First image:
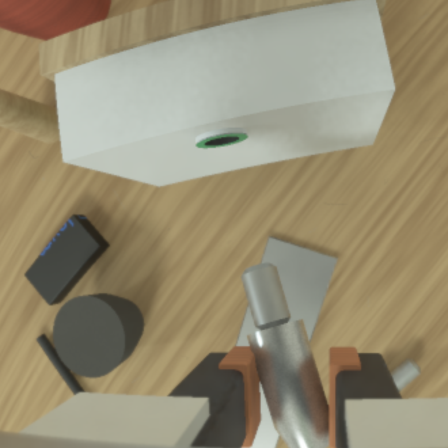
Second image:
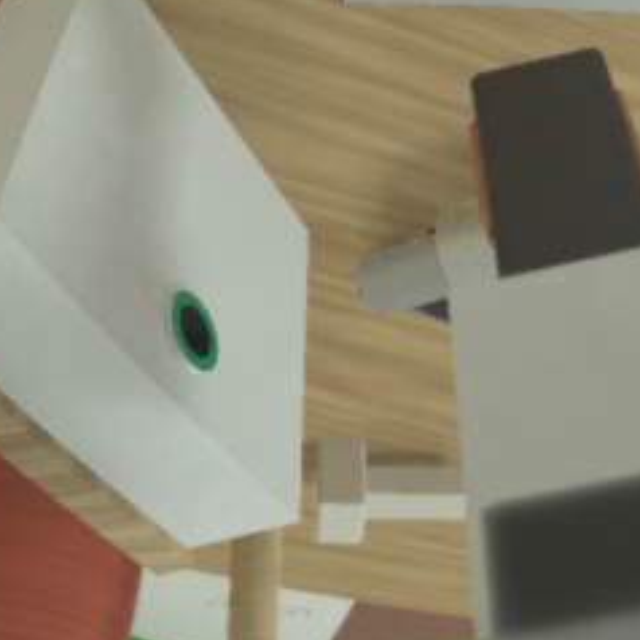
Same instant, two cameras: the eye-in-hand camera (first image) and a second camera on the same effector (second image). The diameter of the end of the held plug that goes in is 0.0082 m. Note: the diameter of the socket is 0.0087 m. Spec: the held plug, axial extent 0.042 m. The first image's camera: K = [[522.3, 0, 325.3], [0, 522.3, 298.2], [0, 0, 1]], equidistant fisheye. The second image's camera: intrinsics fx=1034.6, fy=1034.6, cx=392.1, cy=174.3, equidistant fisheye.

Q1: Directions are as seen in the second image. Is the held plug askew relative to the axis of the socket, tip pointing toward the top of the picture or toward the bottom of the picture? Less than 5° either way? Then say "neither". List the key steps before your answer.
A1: Tip at x=369, y=288
10 mm back along its center line: x=434, y=267
If it were straight, that would be at x=438, y=264
The difference has a component of 1.5 px toward the bottom of the picture
At about 7.8 px/mm, that's 1.5 / 7.8 = 0.2 mm
Its back end leans asin(0.2 / 10) = 1° that way, so its tip points toward the top of the picture
So: neither
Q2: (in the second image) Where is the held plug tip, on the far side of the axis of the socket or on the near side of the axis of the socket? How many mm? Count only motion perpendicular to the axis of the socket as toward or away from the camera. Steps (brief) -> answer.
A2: The second image: tip at x=369, y=288, socket at x=195, y=331
The first image: tip at x=257, y=266, socket at x=221, y=141
Let g be the gap along the axis, d the offset away from the second image's camera, and s the offset downward in the second image
s ≈ 2.3 mm
In the second image it looks 23.3 mm out along the axis: 0.89 g + 0.47 d = 23.3
In the first image it looks 3.0 mm across the axis (right is positive): -0.54 d - 0.84 s = 3.0
Solving: g = 31.0 mm, d = -9.1 mm
So: 9.1 mm to the near side
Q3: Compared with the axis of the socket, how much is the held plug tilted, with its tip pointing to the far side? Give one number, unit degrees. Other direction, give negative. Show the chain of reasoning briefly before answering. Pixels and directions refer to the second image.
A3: If it were straight, the held plug would be seen about 72° from end-on
It's seen about 61° from end-on
Its back end leans 72 - 61 = 11° to the near side, so its tip points to the far side
So: 11
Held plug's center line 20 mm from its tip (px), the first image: x=282, y=353
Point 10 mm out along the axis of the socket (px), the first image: x=228, y=181
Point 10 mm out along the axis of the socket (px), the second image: x=252, y=311
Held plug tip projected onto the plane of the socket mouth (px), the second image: x=172, y=355
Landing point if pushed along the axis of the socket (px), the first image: x=233, y=130
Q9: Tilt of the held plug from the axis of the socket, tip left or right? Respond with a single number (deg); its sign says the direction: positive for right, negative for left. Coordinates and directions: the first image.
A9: -5
